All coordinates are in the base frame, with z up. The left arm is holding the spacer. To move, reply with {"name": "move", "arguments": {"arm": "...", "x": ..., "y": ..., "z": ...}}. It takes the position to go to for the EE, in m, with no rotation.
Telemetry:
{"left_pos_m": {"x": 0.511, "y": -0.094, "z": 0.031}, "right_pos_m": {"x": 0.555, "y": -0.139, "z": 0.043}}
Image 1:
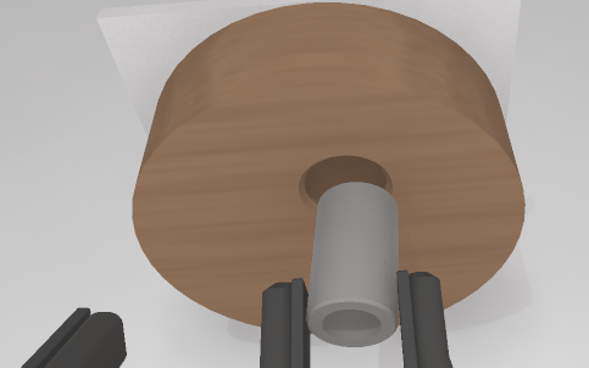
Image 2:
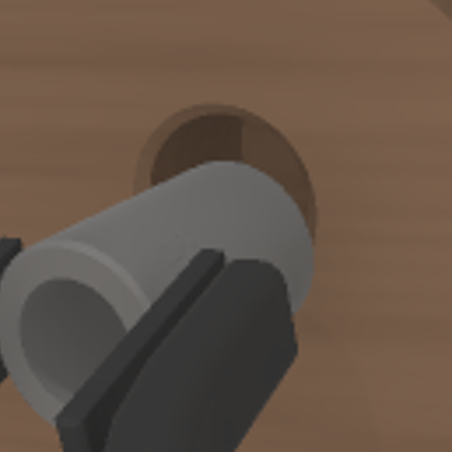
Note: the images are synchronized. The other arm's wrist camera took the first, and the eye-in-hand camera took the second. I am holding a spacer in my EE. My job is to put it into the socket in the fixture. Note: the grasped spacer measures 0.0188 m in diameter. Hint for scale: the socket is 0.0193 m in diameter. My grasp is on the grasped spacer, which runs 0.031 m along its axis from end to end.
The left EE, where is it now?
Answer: {"x": 0.511, "y": -0.094, "z": 0.031}
